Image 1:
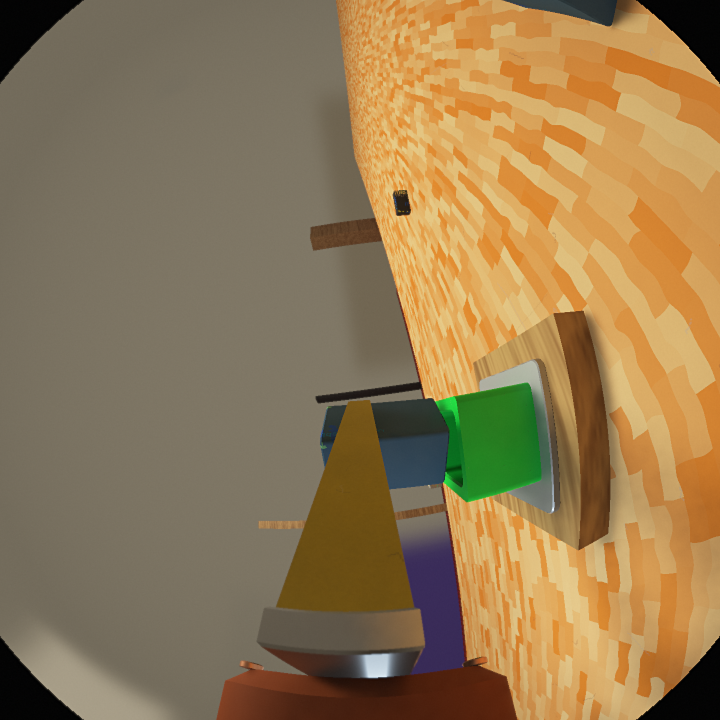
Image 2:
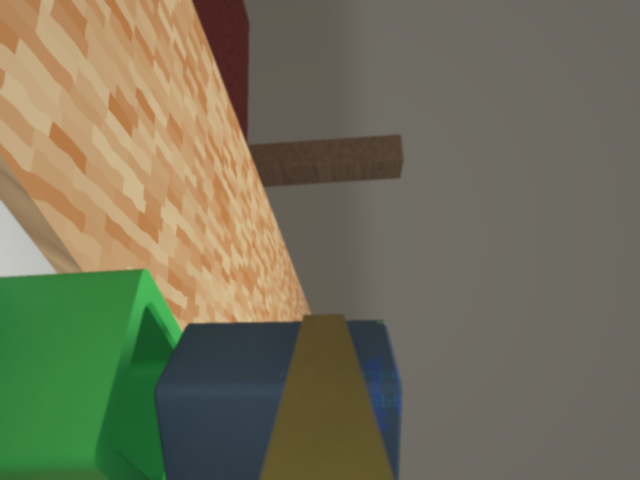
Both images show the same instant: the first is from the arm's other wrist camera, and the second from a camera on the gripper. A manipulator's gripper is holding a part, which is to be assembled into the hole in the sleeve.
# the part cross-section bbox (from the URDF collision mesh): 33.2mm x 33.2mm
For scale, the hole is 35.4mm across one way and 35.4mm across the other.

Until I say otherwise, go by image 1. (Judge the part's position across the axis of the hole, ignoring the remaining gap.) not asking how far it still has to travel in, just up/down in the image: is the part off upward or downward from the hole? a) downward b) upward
b
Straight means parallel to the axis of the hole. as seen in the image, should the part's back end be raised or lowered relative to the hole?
it should be lowered.
